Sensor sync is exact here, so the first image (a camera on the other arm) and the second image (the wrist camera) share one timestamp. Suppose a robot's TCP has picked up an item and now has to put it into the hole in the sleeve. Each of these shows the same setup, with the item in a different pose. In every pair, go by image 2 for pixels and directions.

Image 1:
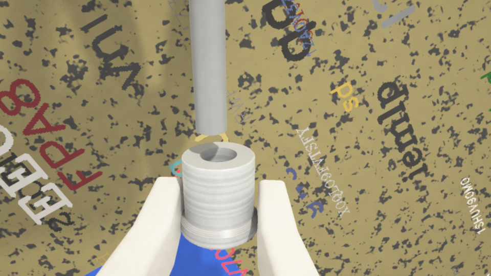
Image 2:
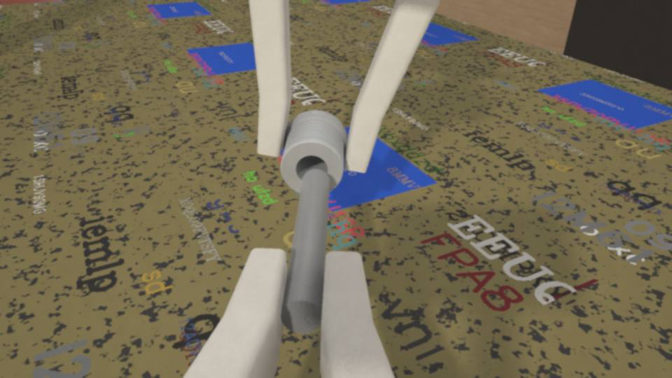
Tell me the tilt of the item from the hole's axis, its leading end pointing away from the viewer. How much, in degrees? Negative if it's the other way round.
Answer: 3
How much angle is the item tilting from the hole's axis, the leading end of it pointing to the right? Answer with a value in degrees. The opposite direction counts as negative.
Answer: 0
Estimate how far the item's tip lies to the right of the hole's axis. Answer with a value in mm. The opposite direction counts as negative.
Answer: 1.9
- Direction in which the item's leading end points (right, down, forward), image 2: [0.00, -0.45, 0.89]
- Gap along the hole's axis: 8.2 mm

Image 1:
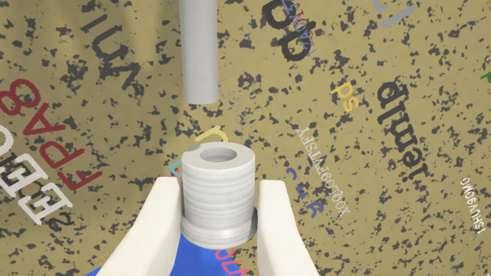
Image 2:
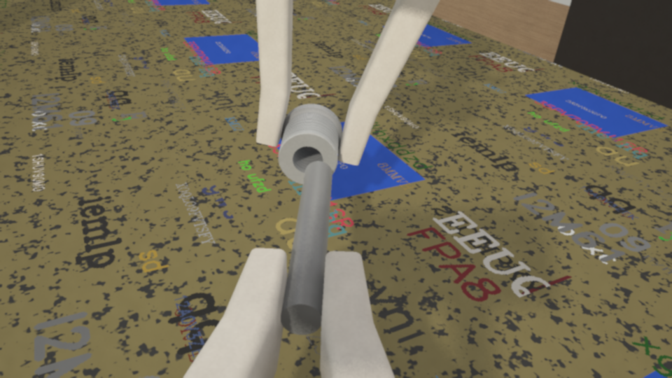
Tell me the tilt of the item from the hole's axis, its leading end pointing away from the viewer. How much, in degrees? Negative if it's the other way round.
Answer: 0
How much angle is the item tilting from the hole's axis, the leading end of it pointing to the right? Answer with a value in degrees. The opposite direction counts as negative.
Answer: 0
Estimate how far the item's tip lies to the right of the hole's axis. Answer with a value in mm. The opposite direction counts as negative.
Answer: 4.4
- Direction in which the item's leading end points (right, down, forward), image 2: [0.02, -0.50, 0.87]
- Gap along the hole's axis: 18.5 mm
